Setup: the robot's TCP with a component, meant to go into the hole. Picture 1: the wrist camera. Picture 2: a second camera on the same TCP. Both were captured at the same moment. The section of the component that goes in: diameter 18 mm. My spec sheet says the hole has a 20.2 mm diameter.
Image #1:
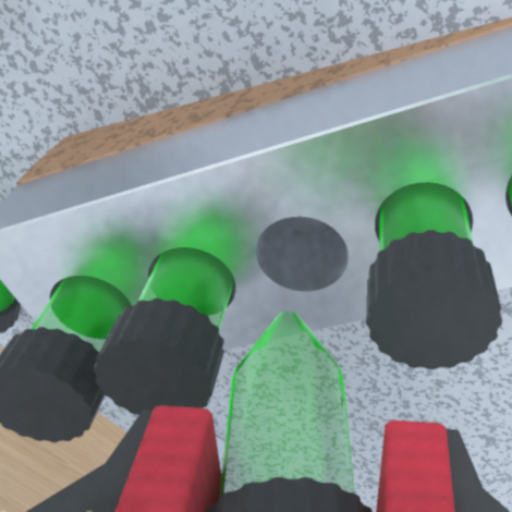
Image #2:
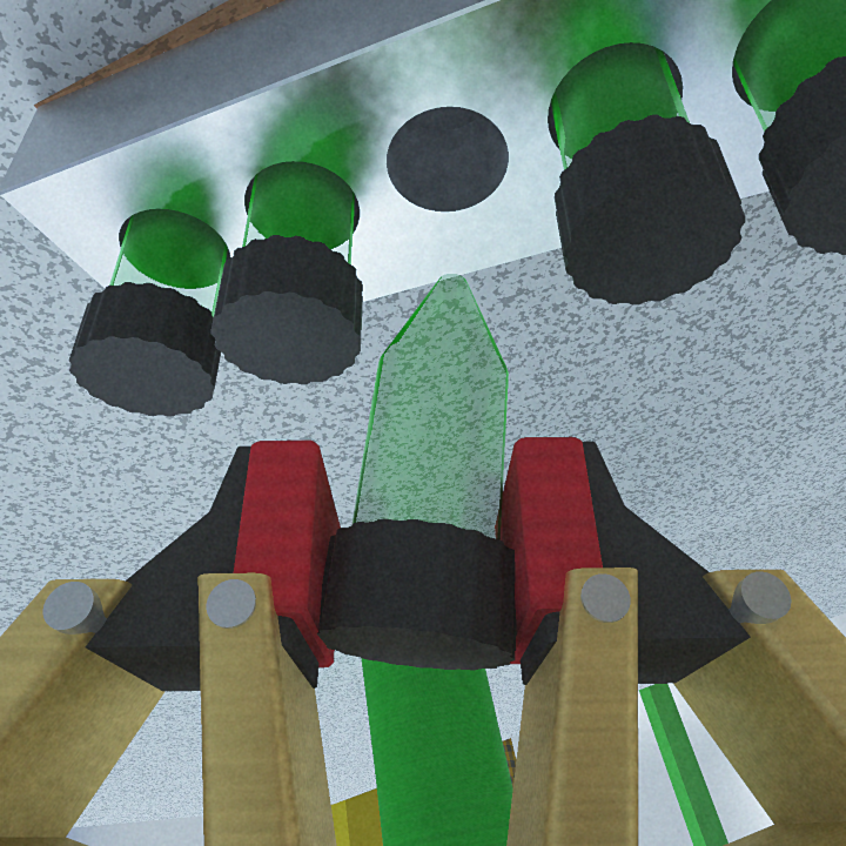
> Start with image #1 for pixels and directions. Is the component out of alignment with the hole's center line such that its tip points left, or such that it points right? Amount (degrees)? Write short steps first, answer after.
Tip at [288, 320]
30 mm back along its center line: [287, 455]
If it were straight, that would be at [263, 462]
The difference has a component of 23.2 px right
At about 7.01 px/mm, that's 23.2 / 7.01 = 3.3 mm
Its back end leans asin(3.3 / 30) = 6° that way, so its tip points left
So: 6° left

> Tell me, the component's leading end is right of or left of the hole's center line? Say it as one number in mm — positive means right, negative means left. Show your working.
Tip at [288, 320], hole at [302, 255]
Gap along the axis ≈ 24.1 mm
Pushed straight in, it lands at [301, 244]
Its miss has a component of 2.3 px left
Scale that way ≈ 4.64 px/mm
Offset = 2.3 / 4.64 = 0.5 mm
So: -0.5

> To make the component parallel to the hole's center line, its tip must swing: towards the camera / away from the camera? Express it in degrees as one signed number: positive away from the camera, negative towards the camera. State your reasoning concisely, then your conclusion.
Tip at [288, 320]
30 mm back along its center line: [287, 455]
If it were straight, that would be at [263, 462]
The difference has a component of 8.7 px towards the camera
At about 4.24 px/mm, that's 8.7 / 4.24 = 2.1 mm
Its back end leans asin(2.1 / 30) = 4° that way, so its tip points away from the camera
So: -4

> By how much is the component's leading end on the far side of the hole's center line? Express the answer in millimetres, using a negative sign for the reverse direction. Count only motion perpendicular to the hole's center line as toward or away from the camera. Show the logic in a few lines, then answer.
Image #1: tip at [288, 320], hole at [302, 255]
Image #2: tip at [452, 283], hole at [447, 163]
Let g be the gap along the axis, d the offset away from image #1's camera, and s the offset to the right in image #1
s ≈ -0.5 mm
In image #1 it looks 12.1 mm out along the axis: 0.6 g + 0.8 d = 12.1
In image #2 it looks 16.8 mm out along the axis: 0.6 g - 0.78 d - 0.18 s = 16.8
Solving: g = 24.1 mm, d = -2.9 mm
So: -2.9

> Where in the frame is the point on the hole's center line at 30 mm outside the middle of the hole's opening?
[284, 355]

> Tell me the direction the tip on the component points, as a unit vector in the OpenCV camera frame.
[-0.06, -0.54, 0.84]

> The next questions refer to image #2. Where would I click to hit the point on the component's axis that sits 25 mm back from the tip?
[436, 429]

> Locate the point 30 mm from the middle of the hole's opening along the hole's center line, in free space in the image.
[454, 299]

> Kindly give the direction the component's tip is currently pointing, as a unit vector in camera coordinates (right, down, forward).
[0.10, -0.87, 0.48]

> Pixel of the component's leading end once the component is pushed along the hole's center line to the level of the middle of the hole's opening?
[447, 178]

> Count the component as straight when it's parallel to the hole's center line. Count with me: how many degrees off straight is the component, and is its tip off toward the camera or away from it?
2 degrees, toward the camera.

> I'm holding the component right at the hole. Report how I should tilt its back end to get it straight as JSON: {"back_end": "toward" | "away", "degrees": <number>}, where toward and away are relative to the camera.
{"back_end": "toward", "degrees": 2}
